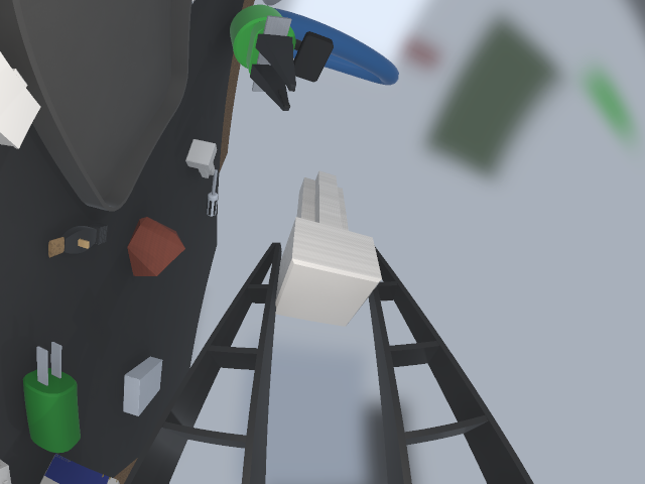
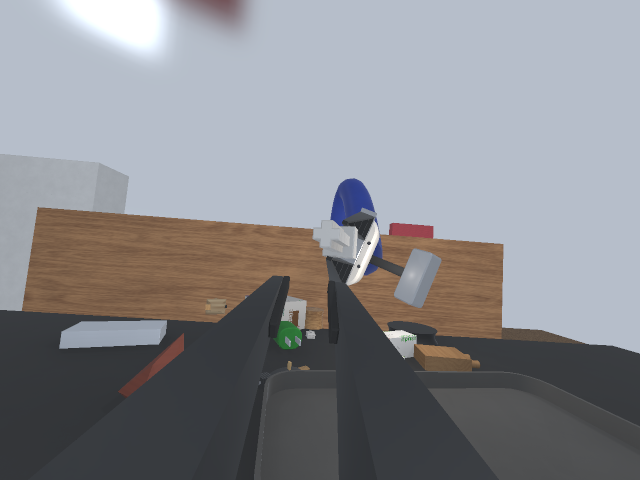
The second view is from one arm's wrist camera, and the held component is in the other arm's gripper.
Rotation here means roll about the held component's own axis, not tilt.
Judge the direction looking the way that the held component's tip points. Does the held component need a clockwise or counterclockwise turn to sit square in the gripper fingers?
Counterclockwise
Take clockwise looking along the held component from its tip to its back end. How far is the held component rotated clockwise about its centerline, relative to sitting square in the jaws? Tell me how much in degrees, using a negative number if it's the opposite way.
-20
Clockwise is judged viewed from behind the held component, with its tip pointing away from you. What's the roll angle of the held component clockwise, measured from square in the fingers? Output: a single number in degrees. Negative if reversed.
20
